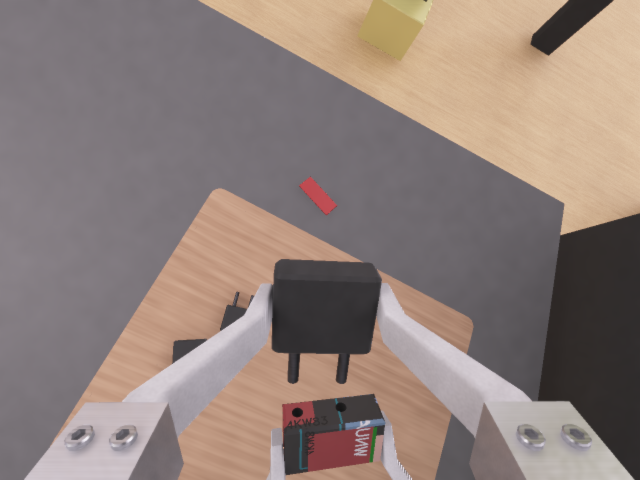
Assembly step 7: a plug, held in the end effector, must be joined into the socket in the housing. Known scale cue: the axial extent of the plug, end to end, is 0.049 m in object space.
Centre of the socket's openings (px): (319, 409)
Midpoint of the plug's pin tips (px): (317, 380)
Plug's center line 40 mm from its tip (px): (325, 291)
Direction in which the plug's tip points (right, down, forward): [-0.08, 0.93, 0.36]
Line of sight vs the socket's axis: 41 deg
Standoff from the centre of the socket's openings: 21 mm
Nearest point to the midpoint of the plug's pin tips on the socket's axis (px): (320, 371)
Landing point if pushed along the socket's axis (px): (315, 419)
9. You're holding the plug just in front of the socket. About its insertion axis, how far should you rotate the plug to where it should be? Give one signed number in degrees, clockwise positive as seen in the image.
-6°
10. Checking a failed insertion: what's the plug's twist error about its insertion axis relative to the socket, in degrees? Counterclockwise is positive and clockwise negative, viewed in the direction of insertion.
-6°
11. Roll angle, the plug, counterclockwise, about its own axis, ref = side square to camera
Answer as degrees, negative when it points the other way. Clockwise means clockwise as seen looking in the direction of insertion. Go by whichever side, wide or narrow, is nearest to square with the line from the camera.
8
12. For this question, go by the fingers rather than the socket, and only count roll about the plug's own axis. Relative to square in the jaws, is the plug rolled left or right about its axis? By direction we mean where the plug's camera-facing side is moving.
Right
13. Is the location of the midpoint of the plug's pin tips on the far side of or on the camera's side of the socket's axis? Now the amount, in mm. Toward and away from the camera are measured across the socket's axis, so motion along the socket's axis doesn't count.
Camera's side, 5 mm
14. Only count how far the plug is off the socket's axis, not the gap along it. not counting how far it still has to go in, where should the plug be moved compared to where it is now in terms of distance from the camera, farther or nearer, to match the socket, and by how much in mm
farther, 5 mm
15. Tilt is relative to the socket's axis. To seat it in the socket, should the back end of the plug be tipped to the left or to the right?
left
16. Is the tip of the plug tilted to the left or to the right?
The tip is tilted to the left.
